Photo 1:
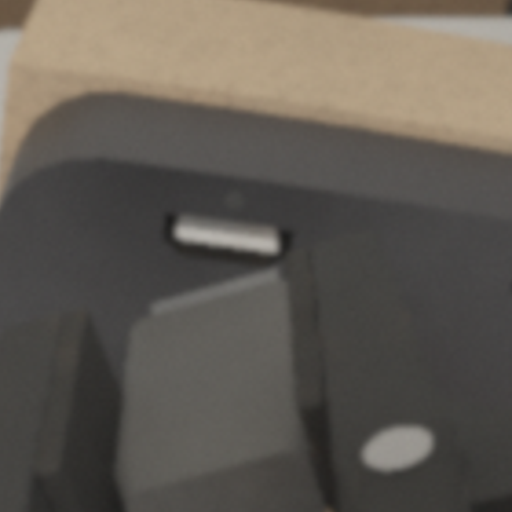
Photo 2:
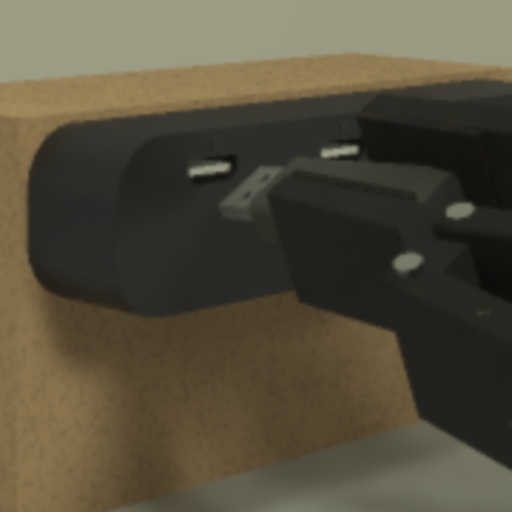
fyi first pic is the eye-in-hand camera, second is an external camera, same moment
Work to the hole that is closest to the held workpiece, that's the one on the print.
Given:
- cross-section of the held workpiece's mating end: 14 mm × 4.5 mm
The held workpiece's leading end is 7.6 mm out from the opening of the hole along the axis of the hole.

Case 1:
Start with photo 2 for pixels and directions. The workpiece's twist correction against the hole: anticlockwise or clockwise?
The twist correction is clockwise.
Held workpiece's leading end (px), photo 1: (220, 303)
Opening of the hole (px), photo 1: (226, 242)
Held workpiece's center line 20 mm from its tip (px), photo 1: (223, 382)
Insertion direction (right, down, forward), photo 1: [-0.01, -0.50, 0.86]
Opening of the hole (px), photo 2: (212, 169)
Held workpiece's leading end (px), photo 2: (242, 195)
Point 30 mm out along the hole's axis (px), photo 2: (337, 189)
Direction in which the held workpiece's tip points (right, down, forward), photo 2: [-0.65, 0.06, 0.76]
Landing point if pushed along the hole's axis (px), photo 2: (212, 190)
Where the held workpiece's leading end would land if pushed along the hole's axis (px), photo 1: (220, 274)
